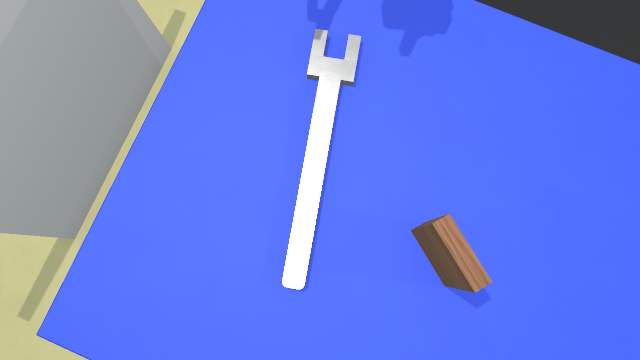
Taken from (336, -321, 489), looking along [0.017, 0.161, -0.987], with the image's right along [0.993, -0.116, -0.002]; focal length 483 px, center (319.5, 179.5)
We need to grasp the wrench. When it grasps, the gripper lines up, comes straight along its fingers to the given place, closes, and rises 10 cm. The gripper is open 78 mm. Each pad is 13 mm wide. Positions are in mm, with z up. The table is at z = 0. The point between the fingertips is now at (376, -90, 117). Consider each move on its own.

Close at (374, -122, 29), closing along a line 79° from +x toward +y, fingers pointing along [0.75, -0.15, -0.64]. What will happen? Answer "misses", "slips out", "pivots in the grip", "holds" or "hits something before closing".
misses

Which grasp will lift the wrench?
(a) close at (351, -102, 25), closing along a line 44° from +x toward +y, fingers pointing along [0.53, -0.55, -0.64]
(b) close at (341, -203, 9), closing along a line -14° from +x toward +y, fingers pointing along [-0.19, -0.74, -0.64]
(b)

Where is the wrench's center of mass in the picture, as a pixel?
(318, 144)
